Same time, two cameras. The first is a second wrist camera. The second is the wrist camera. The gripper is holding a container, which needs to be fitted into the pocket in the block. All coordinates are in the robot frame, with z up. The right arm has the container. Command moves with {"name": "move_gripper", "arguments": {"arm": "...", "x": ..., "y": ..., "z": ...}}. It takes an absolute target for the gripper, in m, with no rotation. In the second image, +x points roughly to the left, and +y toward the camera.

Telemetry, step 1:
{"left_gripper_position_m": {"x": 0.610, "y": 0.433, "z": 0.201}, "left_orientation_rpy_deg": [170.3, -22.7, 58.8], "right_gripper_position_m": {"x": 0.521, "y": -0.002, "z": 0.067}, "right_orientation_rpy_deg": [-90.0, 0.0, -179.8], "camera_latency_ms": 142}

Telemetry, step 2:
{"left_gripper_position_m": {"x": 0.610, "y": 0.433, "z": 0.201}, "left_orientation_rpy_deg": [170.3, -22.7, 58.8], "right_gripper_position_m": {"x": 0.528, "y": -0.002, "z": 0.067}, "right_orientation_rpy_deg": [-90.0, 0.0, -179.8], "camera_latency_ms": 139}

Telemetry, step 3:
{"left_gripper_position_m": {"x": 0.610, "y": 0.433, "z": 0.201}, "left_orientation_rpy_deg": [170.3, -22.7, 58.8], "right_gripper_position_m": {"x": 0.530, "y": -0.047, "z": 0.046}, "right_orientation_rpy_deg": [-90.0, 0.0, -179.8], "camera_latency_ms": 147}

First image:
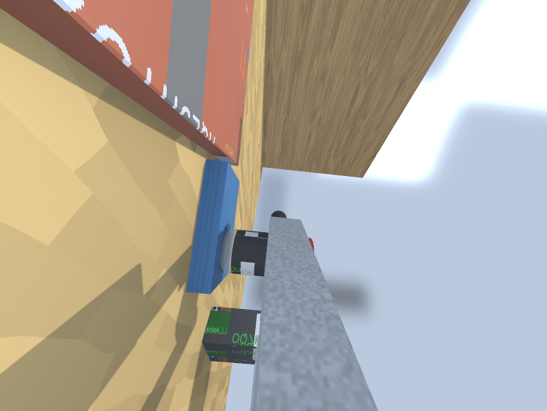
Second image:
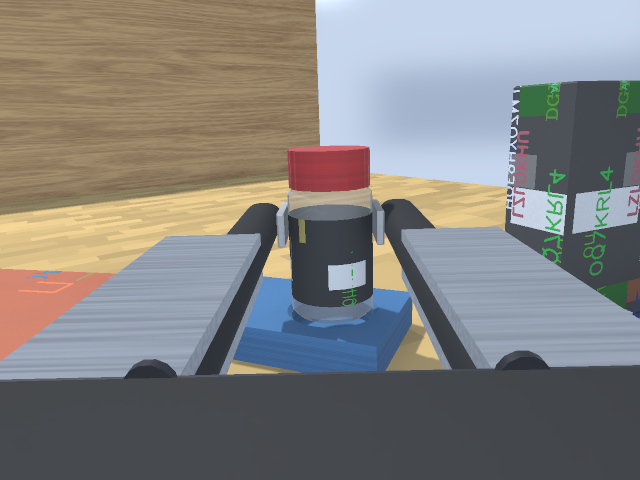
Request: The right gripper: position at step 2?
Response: {"x": 0.528, "y": -0.002, "z": 0.067}

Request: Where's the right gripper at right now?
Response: {"x": 0.530, "y": -0.047, "z": 0.046}

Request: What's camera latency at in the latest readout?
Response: 147 ms

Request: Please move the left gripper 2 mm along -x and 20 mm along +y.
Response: {"name": "move_gripper", "arguments": {"arm": "left", "x": 0.608, "y": 0.453, "z": 0.201}}

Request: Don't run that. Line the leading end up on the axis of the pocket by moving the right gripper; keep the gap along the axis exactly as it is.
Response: {"name": "move_gripper", "arguments": {"arm": "right", "x": 0.530, "y": -0.051, "z": 0.046}}
